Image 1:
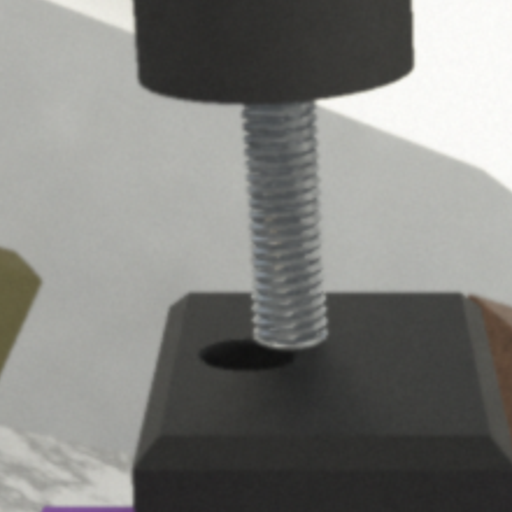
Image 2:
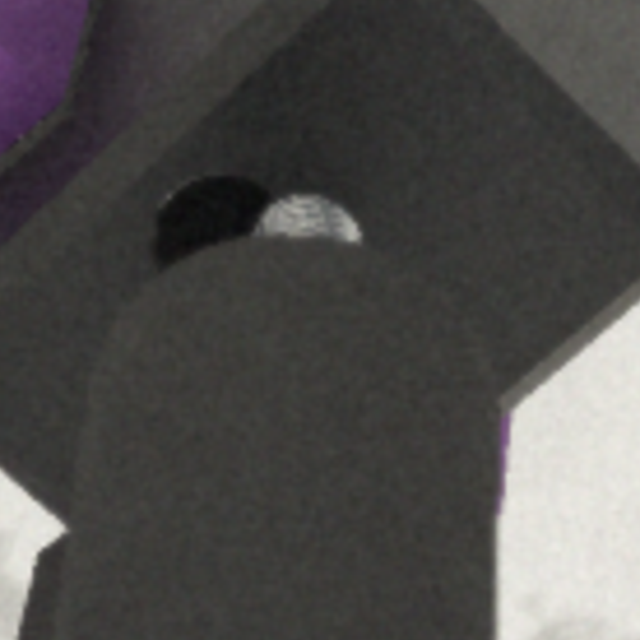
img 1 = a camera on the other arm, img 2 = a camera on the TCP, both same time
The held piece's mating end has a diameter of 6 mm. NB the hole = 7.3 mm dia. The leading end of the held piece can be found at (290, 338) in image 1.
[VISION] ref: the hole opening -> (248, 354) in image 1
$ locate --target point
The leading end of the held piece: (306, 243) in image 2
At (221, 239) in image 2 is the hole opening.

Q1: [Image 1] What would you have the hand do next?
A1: Tilt the held piece's tail end 2 deg right, pivoting on its tip. Move the held piece 3 mm left and 3 mm toward the camera. Then slide it straight in.
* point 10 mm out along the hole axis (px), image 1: (245, 229)
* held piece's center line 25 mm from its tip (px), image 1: (273, 17)
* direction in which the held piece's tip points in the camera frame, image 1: [0.04, 0.87, 0.49]
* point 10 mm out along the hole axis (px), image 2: (221, 322)
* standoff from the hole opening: 0 mm
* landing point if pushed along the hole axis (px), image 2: (306, 240)
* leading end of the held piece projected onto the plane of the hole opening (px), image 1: (290, 341)
